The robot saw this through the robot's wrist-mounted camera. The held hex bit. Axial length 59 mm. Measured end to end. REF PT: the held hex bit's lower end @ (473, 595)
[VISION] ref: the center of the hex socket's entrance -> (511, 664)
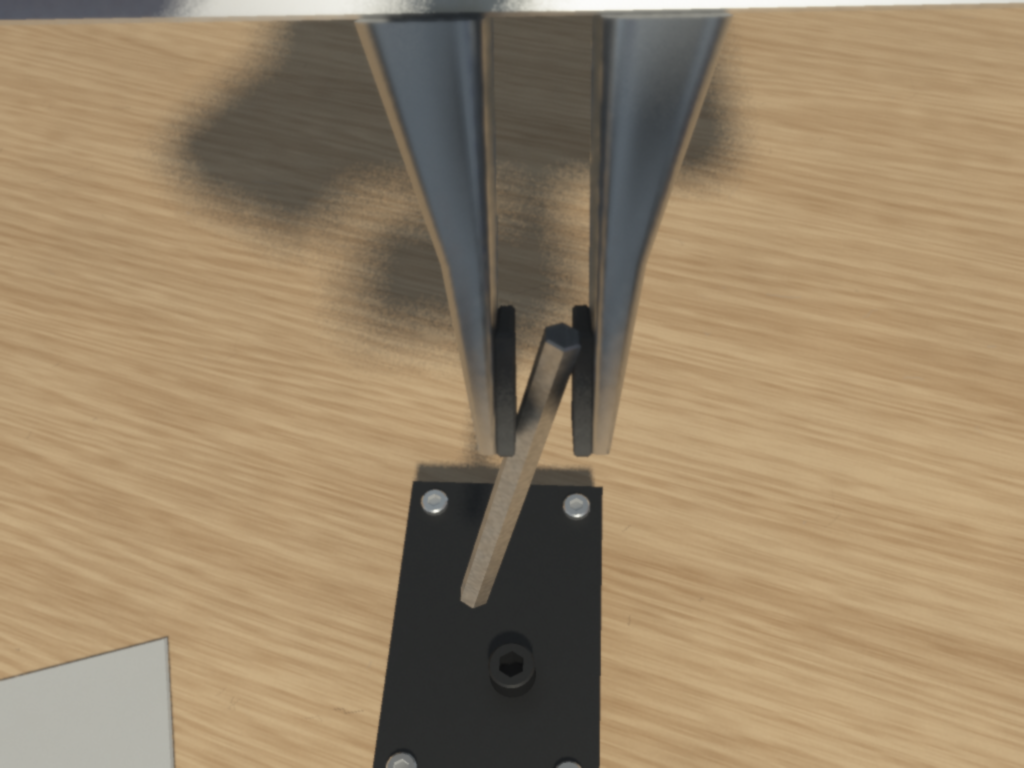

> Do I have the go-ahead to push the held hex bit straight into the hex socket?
Not yet. Tilt the held hex bit's top 15° left and 2° towards the camera, pivoting on its tip. Turn it 3° clockwise, as seen from its top. Shift the held hex bit 4.4 mm right and 2.2 mm away from the camera. Then guide it straight in.
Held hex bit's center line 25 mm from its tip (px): (504, 506)
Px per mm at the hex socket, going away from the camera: 5.2
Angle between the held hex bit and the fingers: 28°
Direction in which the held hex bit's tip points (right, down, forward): [-0.19, 0.64, 0.74]

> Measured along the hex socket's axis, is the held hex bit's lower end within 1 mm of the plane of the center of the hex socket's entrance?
No
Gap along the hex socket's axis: 37.4 mm
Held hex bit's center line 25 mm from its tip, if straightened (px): (457, 518)
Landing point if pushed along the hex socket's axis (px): (490, 680)
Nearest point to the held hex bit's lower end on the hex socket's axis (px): (498, 577)
